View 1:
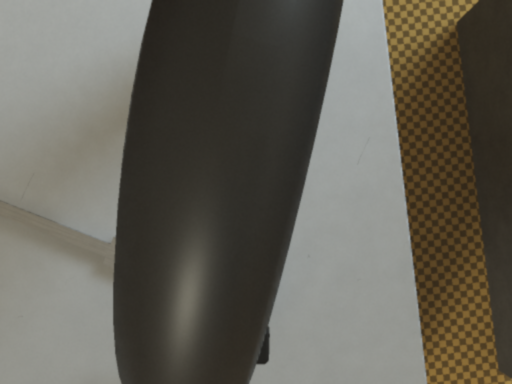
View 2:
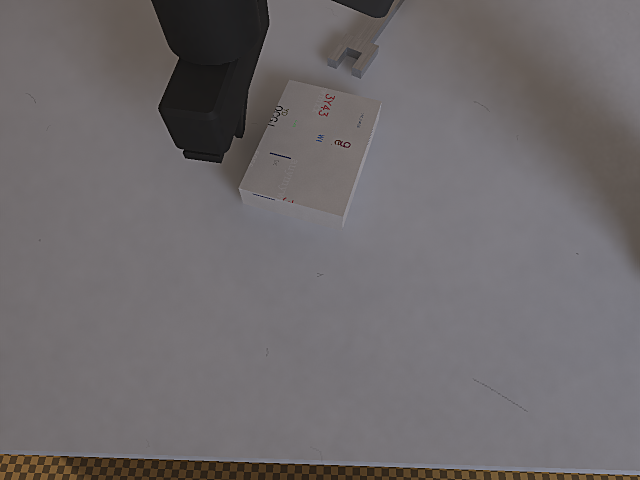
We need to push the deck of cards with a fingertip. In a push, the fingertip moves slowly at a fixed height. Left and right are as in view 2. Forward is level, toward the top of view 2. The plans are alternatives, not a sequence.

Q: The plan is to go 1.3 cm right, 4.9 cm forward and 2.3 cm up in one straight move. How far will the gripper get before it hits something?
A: All the way

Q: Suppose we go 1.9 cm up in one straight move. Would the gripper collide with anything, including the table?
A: No.

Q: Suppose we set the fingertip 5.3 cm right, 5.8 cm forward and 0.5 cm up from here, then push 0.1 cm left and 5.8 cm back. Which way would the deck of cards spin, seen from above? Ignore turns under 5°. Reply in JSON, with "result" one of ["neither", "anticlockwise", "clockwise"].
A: {"result": "neither"}

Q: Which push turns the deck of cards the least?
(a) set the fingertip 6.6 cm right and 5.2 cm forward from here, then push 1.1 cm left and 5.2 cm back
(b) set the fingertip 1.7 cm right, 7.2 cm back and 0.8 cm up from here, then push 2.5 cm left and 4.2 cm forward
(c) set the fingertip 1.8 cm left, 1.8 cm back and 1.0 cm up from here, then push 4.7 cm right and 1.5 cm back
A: (a)

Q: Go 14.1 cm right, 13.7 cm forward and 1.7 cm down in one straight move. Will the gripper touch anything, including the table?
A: Yes.

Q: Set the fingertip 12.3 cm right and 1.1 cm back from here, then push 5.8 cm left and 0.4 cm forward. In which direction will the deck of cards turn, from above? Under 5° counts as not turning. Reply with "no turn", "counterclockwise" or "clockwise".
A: counterclockwise

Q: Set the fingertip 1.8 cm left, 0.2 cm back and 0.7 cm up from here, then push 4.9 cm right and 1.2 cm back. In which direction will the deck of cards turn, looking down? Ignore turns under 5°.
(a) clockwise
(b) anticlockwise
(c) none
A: c

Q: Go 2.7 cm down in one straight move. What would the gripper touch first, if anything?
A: The table

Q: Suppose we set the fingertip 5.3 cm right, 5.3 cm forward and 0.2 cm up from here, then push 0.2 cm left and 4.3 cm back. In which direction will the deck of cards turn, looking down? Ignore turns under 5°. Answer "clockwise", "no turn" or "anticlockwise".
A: no turn

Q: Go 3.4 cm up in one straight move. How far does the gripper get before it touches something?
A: All the way
